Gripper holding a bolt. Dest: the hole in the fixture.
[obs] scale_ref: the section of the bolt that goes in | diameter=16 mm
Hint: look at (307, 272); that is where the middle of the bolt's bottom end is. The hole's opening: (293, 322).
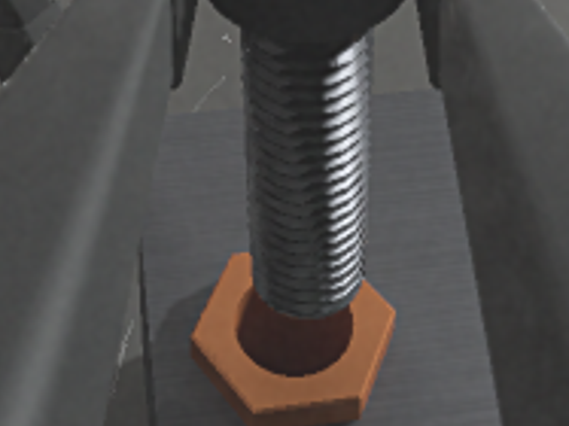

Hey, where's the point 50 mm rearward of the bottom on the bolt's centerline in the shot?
(307, 14)

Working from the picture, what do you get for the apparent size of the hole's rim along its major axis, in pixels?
119 px

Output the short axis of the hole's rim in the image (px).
105 px

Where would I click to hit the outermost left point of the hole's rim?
(234, 318)

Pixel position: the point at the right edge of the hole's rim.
(353, 326)

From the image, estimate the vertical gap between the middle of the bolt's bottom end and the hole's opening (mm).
9.6 mm

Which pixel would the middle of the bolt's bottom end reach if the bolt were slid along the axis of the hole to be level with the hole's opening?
(305, 313)

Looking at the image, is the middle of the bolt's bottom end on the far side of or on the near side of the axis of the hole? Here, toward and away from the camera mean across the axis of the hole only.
Far side

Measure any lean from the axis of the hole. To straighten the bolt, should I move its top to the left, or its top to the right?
Top to the right
